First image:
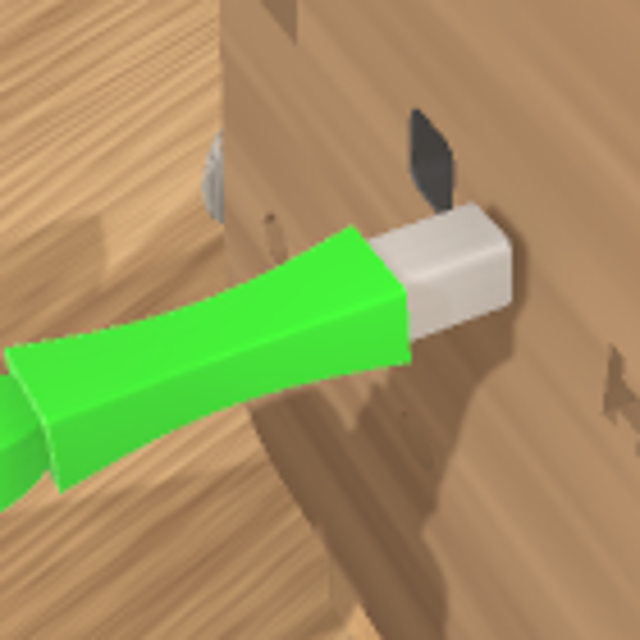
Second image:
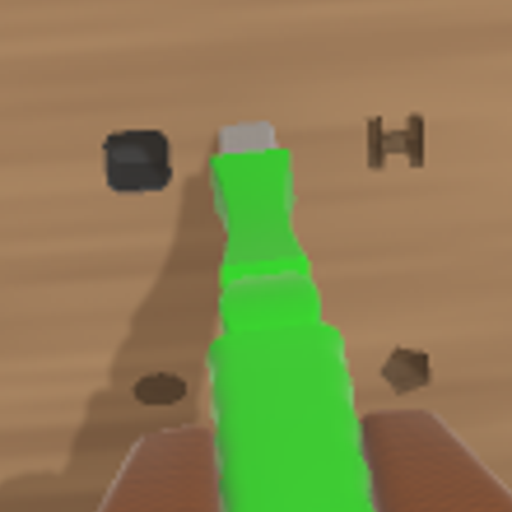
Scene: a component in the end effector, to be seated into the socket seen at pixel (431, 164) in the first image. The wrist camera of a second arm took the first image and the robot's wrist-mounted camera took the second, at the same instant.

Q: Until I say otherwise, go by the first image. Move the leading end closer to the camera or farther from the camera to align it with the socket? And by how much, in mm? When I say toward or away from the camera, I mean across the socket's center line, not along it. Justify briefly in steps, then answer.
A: The first image: leading end at [492, 253], socket at [431, 164]
The second image: leading end at [248, 147], socket at [137, 161]
Let g be the gap along the axis, d the offset away from the first image's camera, and s the offset downward in the first image
s ≈ 6.8 mm
In the first image it looks -2.4 mm out along the axis: 0.92 g + 0.38 d - 0.01 s = -2.4
In the second image it looks 11.4 mm across the axis (right is positive): -0.64 d + 0.76 s = 11.4
Solving: g = 1.5 mm, d = -9.7 mm
Answer: 9.7 mm farther

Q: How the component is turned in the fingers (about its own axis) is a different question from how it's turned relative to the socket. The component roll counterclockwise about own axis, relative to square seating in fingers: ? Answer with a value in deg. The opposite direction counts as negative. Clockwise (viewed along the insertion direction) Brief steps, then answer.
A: Across its leading end, its midline runs from [491, 218] to [493, 286]
Square in the fingers, that would run from [492, 219] to [492, 285]
So it's rolled about 2° counterclockwise
Answer: 2

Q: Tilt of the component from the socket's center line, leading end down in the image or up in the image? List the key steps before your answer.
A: Leading end at [492, 253]
30 mm back along its center line: [65, 408]
If it were straight, that would be at [58, 377]
The difference has a component of 31.9 px down in the image
At about 16.27 px/mm, that's 31.9 / 16.27 = 2.0 mm
Its back end leans asin(2.0 / 30) = 4° that way, so its leading end points up in the image
Answer: Up

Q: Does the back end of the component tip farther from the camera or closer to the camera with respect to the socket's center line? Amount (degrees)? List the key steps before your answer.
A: If it were straight, the component would be seen about 67° from end-on
It's seen about 68° from end-on
Its back end leans 68 - 67 = 1° farther from the camera, so its leading end points closer to the camera
Answer: 1° farther

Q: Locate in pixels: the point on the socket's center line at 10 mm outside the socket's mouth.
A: [299, 200]

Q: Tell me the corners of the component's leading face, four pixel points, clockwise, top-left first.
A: [470, 195], [513, 242], [514, 310], [472, 262]

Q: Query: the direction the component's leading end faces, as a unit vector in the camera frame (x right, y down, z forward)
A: [0.90, -0.33, 0.27]

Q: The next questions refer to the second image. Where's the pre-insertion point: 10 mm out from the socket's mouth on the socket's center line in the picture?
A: [135, 196]

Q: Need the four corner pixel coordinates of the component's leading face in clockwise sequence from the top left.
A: [218, 125], [272, 119], [277, 169], [223, 175]

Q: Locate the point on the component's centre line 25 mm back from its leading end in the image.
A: [262, 256]

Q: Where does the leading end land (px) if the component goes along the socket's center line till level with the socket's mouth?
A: [247, 142]

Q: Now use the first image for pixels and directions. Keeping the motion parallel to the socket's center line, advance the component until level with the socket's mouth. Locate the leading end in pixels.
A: [511, 247]

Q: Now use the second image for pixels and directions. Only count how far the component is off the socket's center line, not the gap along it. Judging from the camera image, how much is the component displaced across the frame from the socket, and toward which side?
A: 11.5 mm toward the right
